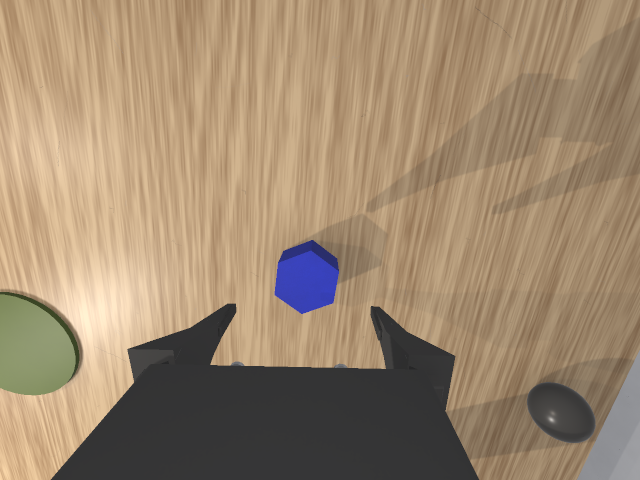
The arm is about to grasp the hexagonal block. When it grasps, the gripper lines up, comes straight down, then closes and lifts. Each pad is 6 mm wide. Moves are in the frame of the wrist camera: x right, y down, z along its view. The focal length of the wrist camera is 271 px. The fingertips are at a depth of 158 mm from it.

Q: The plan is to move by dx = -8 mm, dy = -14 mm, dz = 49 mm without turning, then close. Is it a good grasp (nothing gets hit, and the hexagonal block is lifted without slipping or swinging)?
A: Yes
